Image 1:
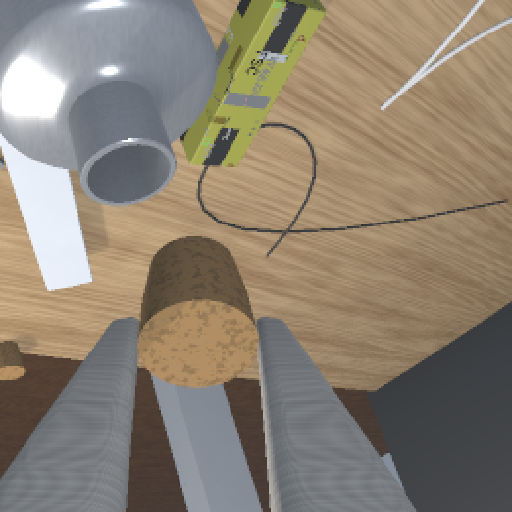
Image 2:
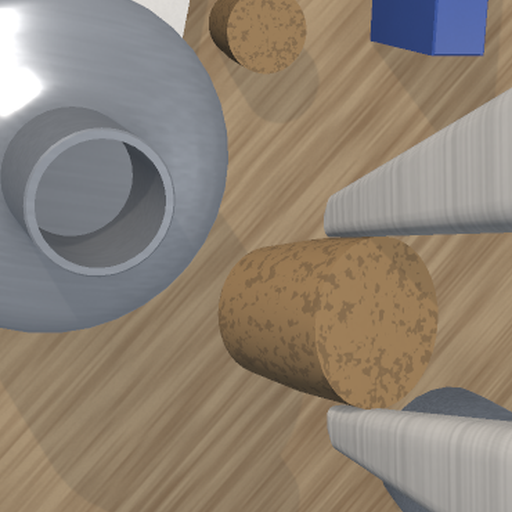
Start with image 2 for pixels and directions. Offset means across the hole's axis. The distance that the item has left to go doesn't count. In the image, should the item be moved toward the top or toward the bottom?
Top

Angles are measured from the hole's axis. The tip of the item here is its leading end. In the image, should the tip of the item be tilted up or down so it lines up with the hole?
up

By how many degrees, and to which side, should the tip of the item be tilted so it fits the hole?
20° to the right

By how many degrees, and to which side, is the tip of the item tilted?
20° to the left

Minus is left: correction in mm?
-14.3 mm
